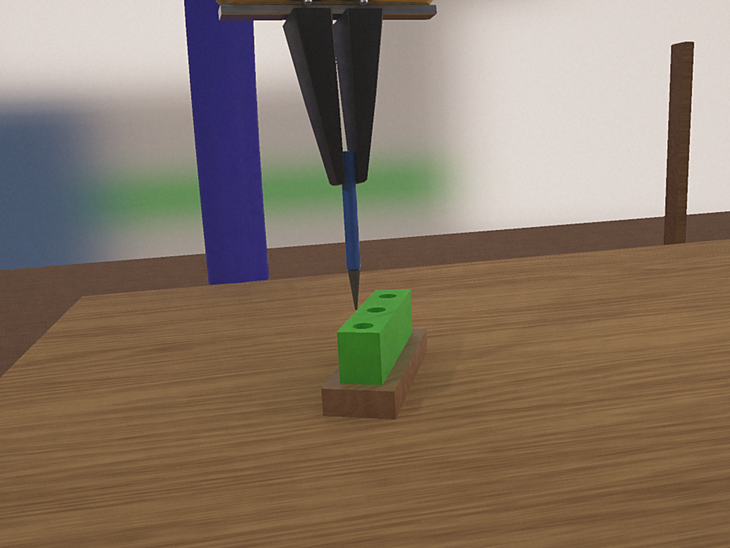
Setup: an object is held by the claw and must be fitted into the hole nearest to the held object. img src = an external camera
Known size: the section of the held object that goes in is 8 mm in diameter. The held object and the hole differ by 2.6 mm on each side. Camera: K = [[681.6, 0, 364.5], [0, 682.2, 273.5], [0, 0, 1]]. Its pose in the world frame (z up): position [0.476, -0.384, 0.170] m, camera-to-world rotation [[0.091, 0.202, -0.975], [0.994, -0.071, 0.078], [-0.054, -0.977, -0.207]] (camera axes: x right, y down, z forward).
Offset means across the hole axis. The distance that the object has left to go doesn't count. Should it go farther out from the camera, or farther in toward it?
Farther in toward the camera, 10.5 mm.
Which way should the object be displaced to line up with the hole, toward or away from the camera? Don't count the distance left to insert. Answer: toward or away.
toward
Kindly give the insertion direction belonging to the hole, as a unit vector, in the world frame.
[0.00, 0.00, -1.00]
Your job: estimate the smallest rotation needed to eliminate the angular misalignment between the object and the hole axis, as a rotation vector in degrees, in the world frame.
[0, 0, 0]
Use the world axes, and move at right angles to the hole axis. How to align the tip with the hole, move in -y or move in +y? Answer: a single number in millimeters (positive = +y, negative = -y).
3.0
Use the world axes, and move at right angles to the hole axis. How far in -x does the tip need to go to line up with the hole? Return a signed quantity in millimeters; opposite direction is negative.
-10.7
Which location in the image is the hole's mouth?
(363, 325)
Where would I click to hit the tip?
(356, 309)
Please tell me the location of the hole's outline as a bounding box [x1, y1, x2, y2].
[352, 322, 373, 329]
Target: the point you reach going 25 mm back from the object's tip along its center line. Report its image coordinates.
(353, 271)
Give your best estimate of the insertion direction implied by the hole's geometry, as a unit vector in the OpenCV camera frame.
[0.05, 0.98, 0.21]
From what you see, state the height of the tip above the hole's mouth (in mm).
7.8
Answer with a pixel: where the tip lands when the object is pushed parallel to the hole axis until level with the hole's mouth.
(356, 321)
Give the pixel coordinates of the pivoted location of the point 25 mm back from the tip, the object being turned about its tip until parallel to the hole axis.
(353, 271)
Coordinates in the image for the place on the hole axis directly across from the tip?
(362, 313)
